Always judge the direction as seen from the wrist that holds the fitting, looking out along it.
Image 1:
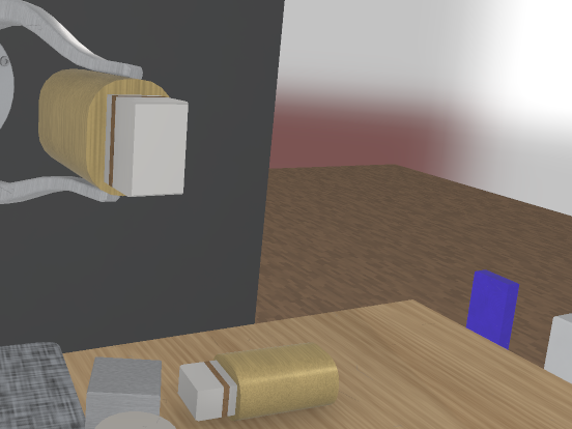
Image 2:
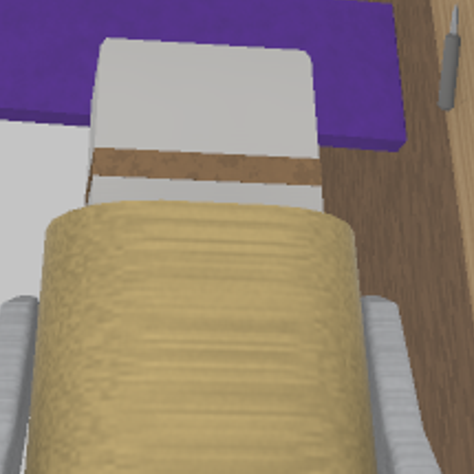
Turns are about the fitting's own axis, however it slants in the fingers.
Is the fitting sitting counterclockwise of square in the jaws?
no
